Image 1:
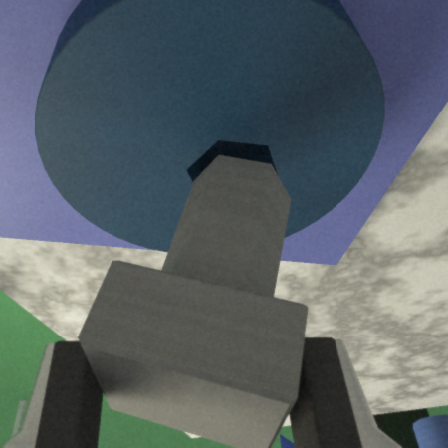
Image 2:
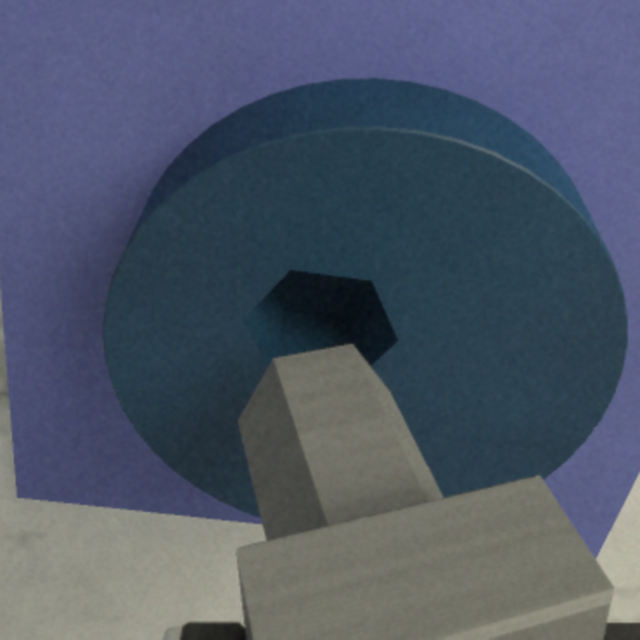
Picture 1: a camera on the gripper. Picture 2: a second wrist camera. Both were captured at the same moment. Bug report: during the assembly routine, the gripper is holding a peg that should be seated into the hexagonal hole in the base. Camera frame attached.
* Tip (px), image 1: (241, 190)
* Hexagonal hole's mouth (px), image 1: (233, 174)
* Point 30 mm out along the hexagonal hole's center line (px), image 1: (242, 247)
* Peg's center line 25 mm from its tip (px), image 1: (222, 258)
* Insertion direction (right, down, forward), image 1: [0.00, -0.74, 0.68]
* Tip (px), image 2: (315, 405)
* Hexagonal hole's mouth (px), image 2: (321, 330)
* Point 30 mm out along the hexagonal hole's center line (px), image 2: (314, 444)
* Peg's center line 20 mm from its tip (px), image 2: (344, 482)
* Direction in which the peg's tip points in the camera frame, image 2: [-0.29, -0.46, 0.84]
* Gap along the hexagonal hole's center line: 13.9 mm
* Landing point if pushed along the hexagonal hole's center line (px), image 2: (318, 356)
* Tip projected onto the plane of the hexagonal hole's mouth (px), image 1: (236, 159)
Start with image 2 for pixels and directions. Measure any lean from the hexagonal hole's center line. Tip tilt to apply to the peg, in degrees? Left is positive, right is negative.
-16°
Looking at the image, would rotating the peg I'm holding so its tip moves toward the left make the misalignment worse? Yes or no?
Yes
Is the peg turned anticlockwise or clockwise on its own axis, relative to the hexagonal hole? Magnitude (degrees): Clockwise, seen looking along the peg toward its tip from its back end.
9° anticlockwise
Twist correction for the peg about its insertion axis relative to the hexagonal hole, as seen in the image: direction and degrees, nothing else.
clockwise 9°
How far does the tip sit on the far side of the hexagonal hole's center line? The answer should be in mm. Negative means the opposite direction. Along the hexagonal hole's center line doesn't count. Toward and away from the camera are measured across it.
6.7
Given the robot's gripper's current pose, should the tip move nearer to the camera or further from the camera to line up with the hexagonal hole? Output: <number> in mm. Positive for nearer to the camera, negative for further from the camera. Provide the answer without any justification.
6.7
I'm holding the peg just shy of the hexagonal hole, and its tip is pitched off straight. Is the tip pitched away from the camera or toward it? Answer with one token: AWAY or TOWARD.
AWAY
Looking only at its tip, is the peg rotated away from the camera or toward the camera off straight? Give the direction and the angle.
Away from the camera, 4°
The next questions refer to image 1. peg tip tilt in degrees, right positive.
17
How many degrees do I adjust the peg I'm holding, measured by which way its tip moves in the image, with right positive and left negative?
-17°
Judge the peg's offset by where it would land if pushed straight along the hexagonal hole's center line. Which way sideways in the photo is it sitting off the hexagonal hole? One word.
right
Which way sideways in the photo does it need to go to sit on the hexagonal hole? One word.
left
